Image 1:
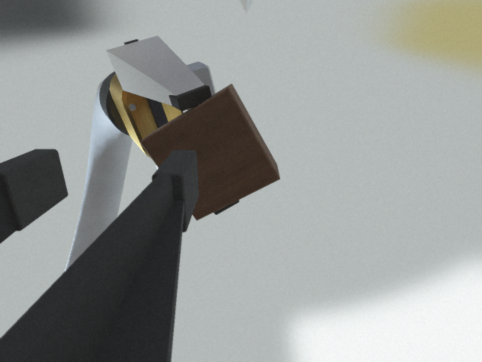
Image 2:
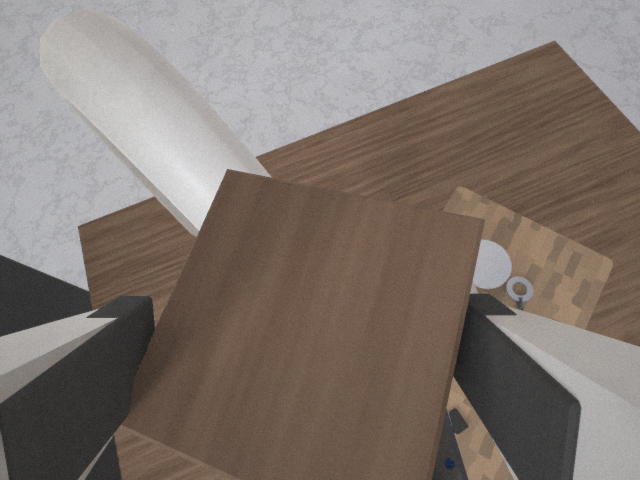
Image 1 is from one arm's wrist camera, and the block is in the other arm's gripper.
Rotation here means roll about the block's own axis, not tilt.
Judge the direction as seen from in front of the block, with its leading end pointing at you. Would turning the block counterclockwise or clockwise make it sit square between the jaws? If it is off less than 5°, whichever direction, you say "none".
clockwise

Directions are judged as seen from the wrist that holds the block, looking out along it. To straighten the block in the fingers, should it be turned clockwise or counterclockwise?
counterclockwise

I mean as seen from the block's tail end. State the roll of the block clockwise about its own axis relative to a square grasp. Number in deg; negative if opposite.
18.7
